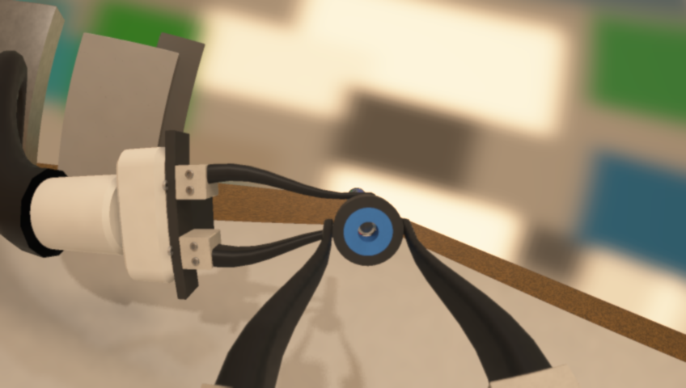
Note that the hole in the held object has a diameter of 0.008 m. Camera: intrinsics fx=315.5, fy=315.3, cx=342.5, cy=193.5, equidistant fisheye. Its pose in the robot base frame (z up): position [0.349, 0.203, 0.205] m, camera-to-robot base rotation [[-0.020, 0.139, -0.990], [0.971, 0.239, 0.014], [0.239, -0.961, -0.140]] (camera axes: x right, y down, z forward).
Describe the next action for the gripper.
It's lined up and straight, so slide it straight on.
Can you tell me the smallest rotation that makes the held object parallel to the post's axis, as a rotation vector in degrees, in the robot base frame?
[0, 0, 0]
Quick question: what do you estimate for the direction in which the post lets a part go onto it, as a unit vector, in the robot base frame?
[-1.00, 0.00, -0.05]
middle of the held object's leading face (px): x=366, y=226
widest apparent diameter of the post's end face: 13 px
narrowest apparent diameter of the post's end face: 13 px
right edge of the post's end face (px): x=372, y=226
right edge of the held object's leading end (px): x=399, y=226
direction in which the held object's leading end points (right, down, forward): [0.01, -0.09, 1.00]
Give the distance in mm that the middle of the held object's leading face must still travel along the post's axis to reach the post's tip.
Hard to tell from nearly end-on: roughly 0 to 8 mm. A side view would help.
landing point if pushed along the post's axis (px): x=366, y=226
